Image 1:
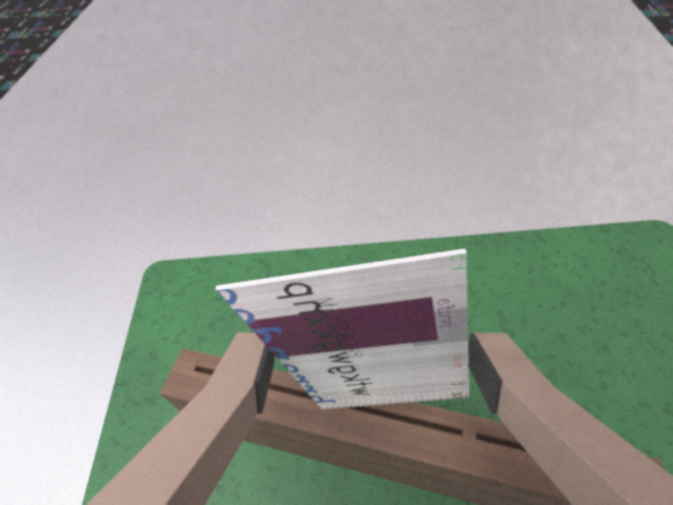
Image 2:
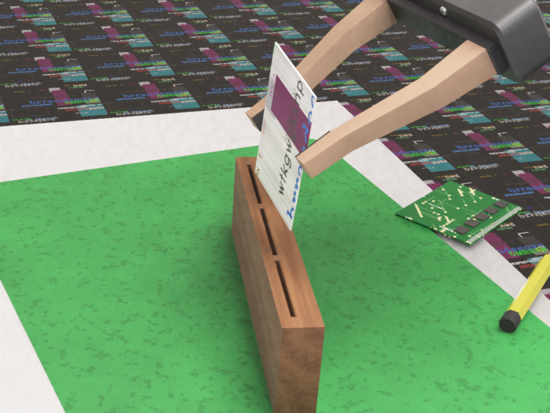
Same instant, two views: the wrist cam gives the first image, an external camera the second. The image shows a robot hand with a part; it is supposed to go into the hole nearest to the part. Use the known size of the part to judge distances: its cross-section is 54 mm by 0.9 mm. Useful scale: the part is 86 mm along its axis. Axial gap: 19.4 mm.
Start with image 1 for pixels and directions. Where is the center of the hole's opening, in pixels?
[392, 415]
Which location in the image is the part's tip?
[393, 402]
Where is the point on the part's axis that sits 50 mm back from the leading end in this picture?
[366, 343]
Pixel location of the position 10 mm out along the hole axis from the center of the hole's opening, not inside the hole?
[393, 407]
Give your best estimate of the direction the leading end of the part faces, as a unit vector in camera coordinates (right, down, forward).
[0.25, 0.60, 0.76]
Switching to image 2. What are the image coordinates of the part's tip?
[272, 200]
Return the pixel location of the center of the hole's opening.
[268, 230]
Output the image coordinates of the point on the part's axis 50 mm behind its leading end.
[285, 126]
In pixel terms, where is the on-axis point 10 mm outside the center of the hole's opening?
[269, 214]
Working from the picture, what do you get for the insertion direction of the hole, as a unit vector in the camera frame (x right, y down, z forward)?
[-0.07, 0.89, 0.46]
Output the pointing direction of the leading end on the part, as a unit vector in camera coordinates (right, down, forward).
[-0.14, 0.78, 0.61]
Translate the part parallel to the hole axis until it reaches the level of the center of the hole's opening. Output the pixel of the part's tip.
[270, 230]
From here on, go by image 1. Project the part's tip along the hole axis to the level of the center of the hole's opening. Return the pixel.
[390, 417]
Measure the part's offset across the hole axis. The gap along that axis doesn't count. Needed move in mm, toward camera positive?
-1.2 mm
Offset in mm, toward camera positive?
1.2 mm
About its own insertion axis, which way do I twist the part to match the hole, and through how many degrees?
Clockwise, through 14 degrees.
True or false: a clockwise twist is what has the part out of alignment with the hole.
False
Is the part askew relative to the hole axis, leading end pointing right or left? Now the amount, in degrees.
right, 11 degrees
